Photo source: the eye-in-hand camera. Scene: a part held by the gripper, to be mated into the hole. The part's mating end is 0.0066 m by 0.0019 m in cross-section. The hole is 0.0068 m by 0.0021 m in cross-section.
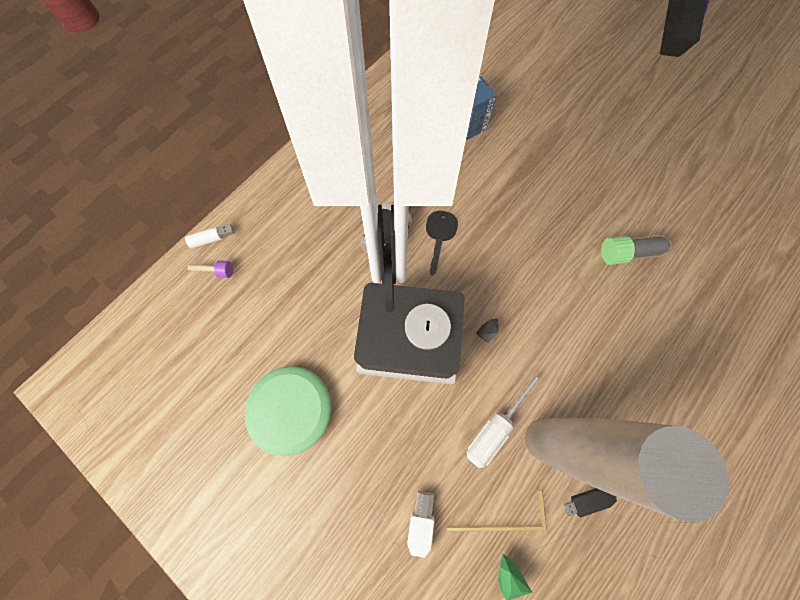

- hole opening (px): (427, 325)
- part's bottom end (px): (392, 305)
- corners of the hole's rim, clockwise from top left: (426, 320), (429, 320), (429, 330), (425, 330)
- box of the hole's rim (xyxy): [425, 320, 429, 330]
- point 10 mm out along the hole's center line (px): (428, 322)
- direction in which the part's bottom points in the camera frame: [0.01, 0.25, 0.97]
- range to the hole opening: 24.6 cm
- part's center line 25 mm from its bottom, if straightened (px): (391, 291)
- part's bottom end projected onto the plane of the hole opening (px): (394, 322)

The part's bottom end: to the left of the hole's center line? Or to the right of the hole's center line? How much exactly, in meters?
left, 0.0217 m

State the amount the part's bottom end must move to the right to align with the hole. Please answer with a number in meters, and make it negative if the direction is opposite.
0.0217

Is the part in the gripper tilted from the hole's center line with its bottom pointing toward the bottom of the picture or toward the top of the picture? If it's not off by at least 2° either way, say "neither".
neither

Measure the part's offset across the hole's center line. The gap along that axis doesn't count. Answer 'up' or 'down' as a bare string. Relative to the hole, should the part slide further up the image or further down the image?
down

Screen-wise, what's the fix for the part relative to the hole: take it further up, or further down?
Take it further down on the screen.
